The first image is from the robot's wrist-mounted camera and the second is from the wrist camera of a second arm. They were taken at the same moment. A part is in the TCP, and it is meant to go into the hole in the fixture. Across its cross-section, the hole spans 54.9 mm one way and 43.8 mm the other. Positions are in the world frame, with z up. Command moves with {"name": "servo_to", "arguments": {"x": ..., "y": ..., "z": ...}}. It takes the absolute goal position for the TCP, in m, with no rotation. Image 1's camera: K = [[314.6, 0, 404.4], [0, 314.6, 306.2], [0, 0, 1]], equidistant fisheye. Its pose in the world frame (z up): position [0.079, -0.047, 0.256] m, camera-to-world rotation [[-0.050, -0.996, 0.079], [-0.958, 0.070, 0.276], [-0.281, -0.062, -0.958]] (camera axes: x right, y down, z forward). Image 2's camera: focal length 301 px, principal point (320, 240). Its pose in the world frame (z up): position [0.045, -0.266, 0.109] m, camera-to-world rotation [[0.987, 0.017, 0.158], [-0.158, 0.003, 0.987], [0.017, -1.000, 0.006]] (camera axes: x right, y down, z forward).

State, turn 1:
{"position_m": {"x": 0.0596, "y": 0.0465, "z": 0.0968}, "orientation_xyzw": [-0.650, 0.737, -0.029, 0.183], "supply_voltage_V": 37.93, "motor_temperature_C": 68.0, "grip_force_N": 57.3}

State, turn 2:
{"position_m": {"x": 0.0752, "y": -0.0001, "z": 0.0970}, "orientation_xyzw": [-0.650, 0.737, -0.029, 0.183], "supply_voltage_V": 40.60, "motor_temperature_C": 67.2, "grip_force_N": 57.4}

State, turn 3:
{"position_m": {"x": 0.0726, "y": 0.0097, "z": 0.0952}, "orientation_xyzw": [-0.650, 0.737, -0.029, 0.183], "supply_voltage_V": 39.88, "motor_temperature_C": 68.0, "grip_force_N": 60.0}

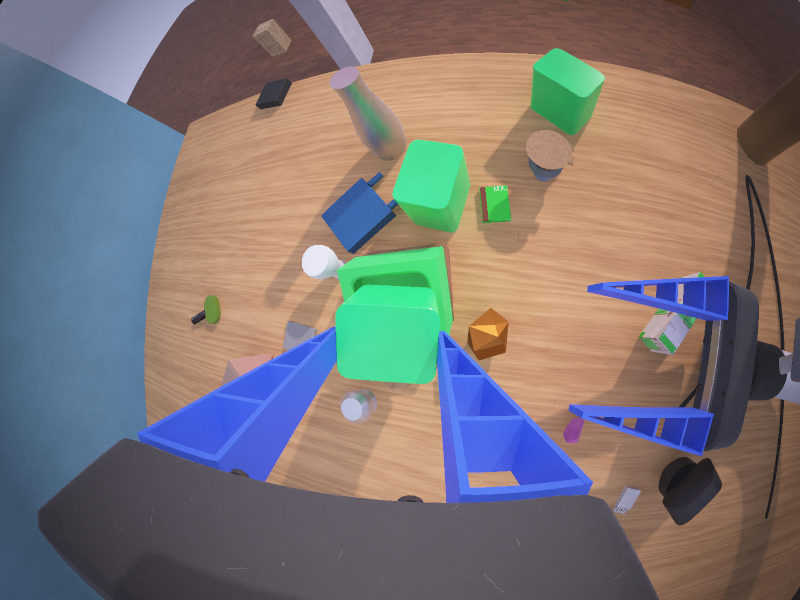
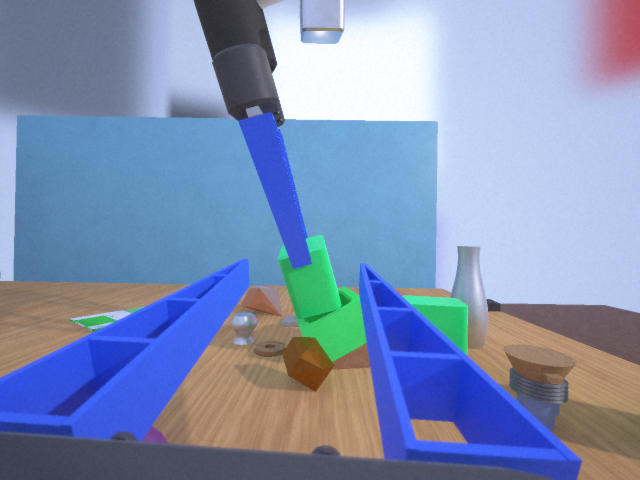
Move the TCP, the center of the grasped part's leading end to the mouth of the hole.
{"name": "servo_to", "arguments": {"x": 0.0804, "y": 0.0135, "z": 0.0904}}
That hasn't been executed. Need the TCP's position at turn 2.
{"x": 0.0752, "y": -0.0001, "z": 0.0970}
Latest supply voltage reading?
39.88 V
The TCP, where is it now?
{"x": 0.0726, "y": 0.0097, "z": 0.0952}
